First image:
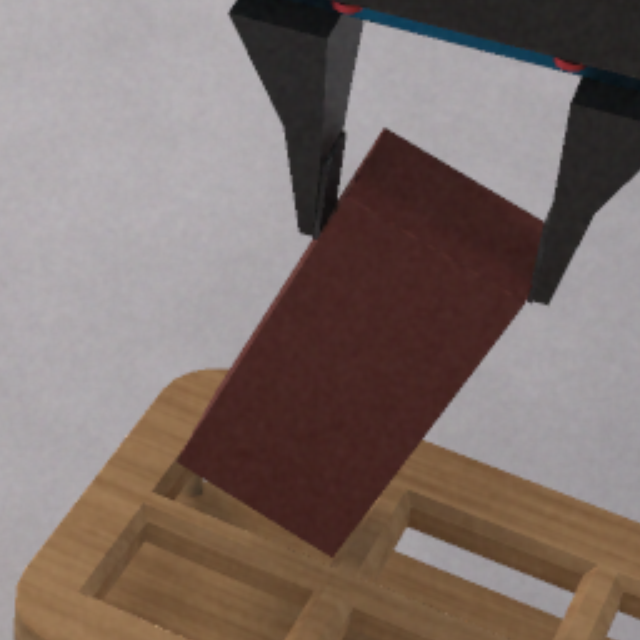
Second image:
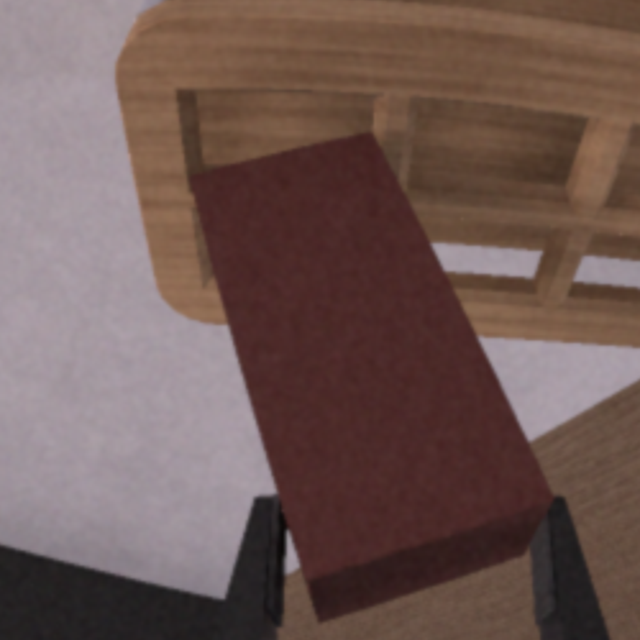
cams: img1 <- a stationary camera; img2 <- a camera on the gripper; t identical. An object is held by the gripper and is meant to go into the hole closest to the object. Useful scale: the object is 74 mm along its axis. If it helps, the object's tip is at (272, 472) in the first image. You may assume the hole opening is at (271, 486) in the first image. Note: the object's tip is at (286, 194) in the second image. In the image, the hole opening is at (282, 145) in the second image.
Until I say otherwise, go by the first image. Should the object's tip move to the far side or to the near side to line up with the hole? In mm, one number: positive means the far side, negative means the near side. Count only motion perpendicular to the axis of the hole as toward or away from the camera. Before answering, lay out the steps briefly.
The first image: tip at (272, 472), hole at (271, 486)
The second image: tip at (286, 194), hole at (282, 145)
Let g be the gap along the axis, d the offset away from the first image's camera, and s the offset to the right in the first image
s ≈ -0.1 mm
In the first image it looks 2.6 mm out along the axis: 0.73 g + 0.68 d = 2.6
In the second image it looks 8.7 mm out along the axis: 0.63 g - 0.71 d - 0.32 s = 8.7
Solving: g = 8.2 mm, d = -5.0 mm
Answer: 5.0

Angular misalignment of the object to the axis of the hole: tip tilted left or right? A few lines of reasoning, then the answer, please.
Tip at (272, 472)
50 mm back along its center line: (390, 303)
If it were straight, that would be at (304, 259)
The difference has a component of 90.6 px right
At about 5.92 px/mm, that's 90.6 / 5.92 = 15.3 mm
Its tail end leans asin(15.3 / 50) = 18° that way, so its tip points left
Answer: left

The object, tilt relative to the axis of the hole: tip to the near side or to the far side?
far side

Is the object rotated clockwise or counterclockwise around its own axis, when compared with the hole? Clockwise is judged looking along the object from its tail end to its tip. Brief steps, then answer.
Across its tip, its midline runs from (196, 425) to (349, 520)
Matched to the hole, that would run from (199, 421) to (347, 524)
So it's rolled about 5° counterclockwise
Answer: counterclockwise

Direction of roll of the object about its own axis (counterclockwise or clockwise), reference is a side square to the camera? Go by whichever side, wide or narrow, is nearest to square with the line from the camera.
counterclockwise
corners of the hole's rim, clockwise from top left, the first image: (214, 421), (375, 484), (331, 557), (165, 489)
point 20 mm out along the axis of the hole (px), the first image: (283, 407)
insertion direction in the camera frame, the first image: [-0.05, 0.82, 0.56]
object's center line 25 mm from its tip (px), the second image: (324, 294)
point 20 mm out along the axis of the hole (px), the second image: (272, 220)
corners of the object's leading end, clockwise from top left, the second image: (187, 174), (371, 130), (372, 213), (208, 256)
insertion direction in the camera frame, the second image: [0.00, -0.87, 0.50]
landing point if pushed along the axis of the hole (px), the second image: (289, 165)
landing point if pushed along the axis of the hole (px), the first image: (267, 505)
